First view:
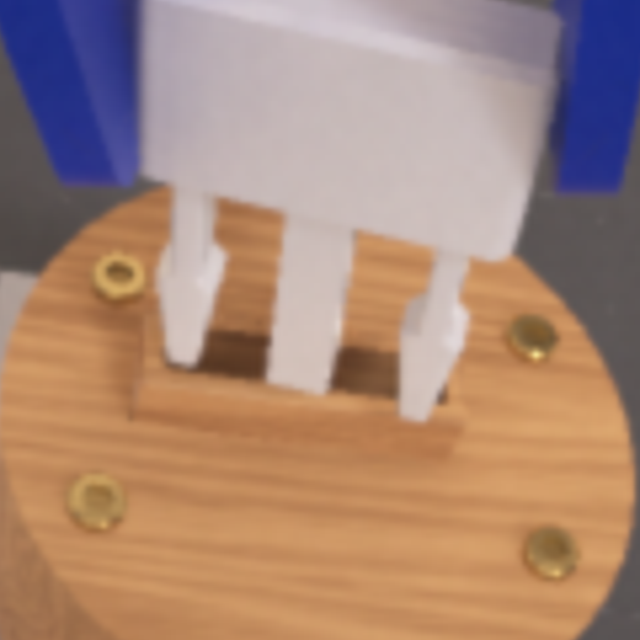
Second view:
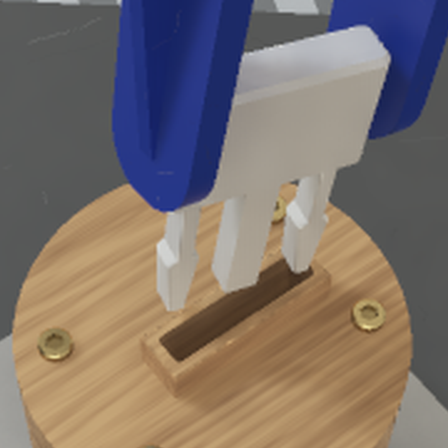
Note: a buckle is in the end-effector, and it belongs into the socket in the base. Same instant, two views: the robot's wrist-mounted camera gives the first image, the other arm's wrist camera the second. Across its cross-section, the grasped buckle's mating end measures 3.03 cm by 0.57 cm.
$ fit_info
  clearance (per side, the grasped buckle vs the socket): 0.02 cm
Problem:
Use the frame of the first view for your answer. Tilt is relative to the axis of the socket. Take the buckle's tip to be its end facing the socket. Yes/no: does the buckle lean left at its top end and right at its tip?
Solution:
yes
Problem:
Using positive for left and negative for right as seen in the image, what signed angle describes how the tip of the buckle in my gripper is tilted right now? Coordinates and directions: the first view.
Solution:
-7°
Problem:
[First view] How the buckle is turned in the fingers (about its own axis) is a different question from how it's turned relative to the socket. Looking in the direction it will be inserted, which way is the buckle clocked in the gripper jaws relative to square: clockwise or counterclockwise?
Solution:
Clockwise
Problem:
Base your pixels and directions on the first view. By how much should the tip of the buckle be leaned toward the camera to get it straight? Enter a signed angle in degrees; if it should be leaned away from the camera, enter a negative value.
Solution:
3°
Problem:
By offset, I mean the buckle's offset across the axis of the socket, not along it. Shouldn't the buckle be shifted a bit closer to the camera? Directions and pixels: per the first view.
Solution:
No
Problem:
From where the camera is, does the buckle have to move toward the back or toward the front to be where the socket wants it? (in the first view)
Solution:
back
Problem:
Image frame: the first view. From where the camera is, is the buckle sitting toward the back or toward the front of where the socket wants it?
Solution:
front
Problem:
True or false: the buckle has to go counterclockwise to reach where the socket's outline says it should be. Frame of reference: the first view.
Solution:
True.
